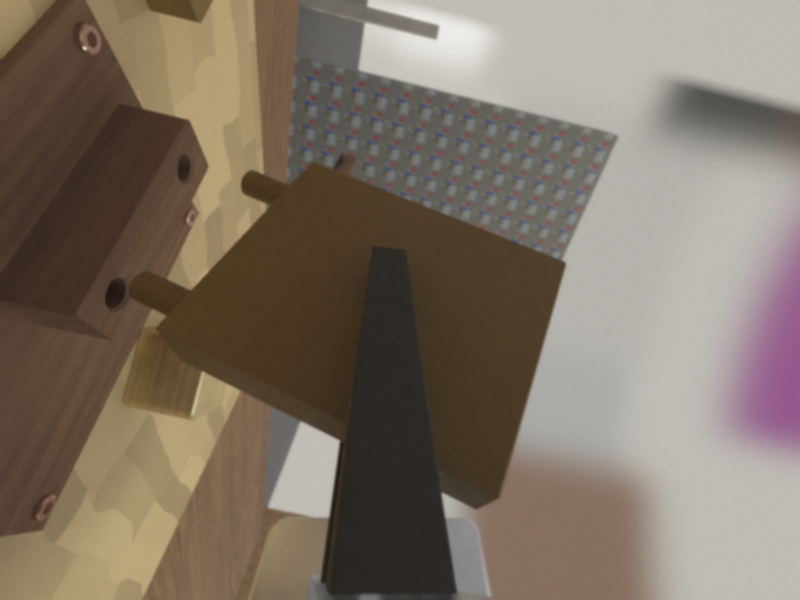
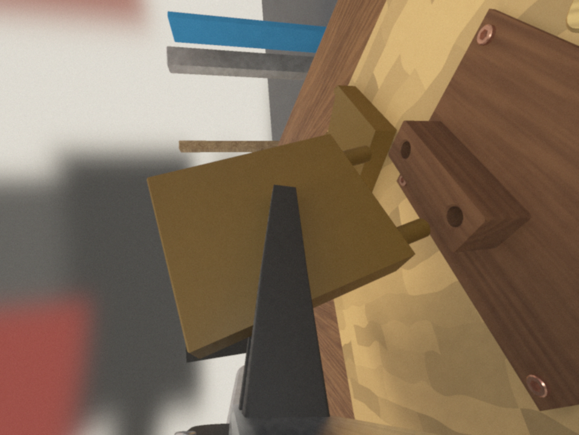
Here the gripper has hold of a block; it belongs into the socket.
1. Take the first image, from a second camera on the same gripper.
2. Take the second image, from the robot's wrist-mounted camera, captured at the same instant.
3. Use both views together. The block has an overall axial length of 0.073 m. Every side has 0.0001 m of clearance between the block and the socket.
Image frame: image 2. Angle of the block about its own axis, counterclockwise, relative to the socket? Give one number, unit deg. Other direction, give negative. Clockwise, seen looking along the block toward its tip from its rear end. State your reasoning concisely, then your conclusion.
Across its tip, its midline runs from (363, 147) to (430, 234)
Matched to the socket, that would run from (361, 153) to (434, 229)
So it's rolled about 8° clockwise
Answer: -8

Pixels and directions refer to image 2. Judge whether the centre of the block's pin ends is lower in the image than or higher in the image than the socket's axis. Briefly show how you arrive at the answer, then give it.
Tip at (393, 187), socket at (425, 179)
Gap along the axis ≈ 10.6 mm
Pushed straight in, it lands at (420, 186)
Its miss has a component of 6.3 px down in the image
Scale that way ≈ 2.94 px/mm
Offset = 6.3 / 2.94 = 2.1 mm
Answer: Lower

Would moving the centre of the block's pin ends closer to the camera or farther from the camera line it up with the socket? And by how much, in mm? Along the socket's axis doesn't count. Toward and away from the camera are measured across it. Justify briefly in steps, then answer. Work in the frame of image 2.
Image 2: tip at (393, 187), socket at (425, 179)
Image 1: tip at (199, 227), socket at (155, 226)
Let g be the gap along the axis, d the offset away from image 2's camera, and s the offset downward in image 2
s ≈ 2.1 mm
In image 2 it looks 9.8 mm out along the axis: 0.79 g + 0.62 d - 0.01 s = 9.8
In image 1 it looks -1.7 mm across the axis (down is positive): -0.96 d + 0.28 s = -1.7
Solving: g = 10.6 mm, d = 2.4 mm
Answer: 2.4 mm closer

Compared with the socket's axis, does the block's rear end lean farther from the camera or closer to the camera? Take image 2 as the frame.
Closer

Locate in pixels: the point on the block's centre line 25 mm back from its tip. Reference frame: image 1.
(302, 273)

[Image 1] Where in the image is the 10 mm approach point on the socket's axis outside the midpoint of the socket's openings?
(200, 236)

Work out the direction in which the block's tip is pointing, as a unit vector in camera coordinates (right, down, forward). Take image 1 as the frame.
[-0.91, -0.40, 0.15]

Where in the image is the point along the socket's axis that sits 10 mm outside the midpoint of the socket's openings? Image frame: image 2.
(399, 180)

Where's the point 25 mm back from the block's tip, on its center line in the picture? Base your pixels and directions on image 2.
(329, 208)

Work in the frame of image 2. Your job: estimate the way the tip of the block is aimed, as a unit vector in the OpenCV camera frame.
[0.91, -0.30, 0.30]

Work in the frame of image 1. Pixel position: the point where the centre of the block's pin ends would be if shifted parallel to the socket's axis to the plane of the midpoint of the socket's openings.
(149, 216)
